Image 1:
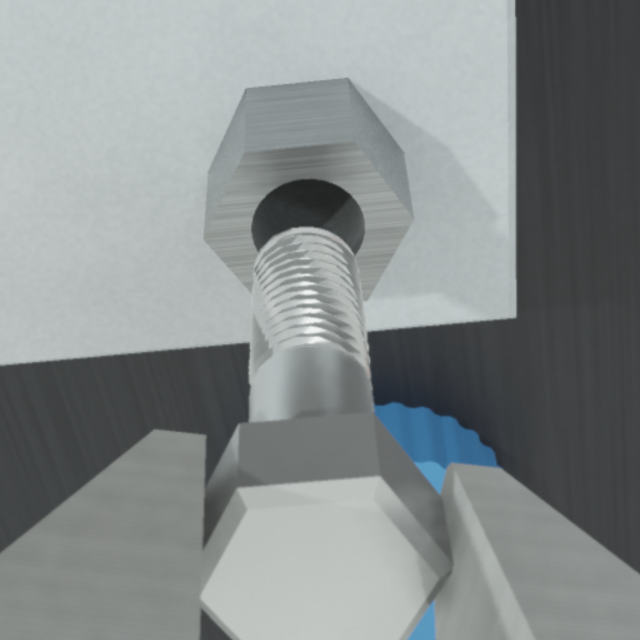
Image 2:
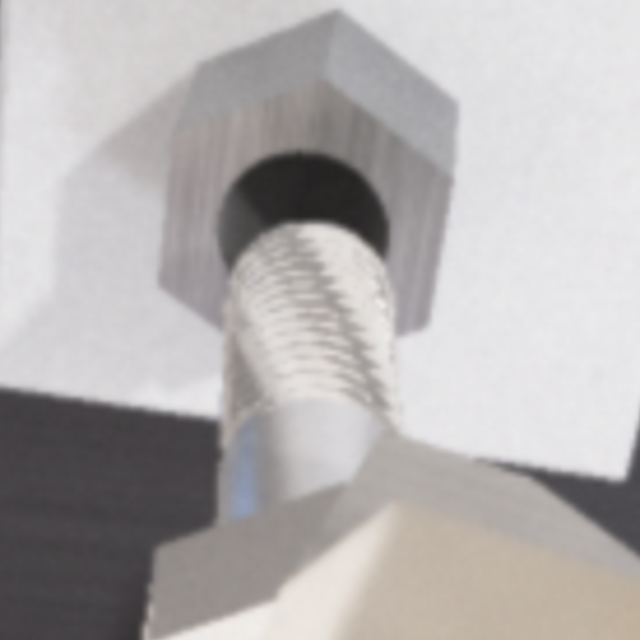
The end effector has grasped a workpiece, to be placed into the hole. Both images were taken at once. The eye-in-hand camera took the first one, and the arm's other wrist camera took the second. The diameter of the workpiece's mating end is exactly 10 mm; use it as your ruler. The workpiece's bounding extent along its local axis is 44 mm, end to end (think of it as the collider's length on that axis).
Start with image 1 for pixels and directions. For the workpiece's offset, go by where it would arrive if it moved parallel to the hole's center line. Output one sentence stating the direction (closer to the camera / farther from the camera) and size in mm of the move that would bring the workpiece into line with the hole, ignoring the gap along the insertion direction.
Move it 1.1 mm farther from the camera.
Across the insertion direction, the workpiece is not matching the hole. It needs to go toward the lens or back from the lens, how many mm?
Back from the lens, 1.1 mm.
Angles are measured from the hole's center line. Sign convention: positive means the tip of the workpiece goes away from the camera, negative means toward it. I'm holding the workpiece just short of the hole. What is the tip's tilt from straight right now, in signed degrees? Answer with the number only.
5
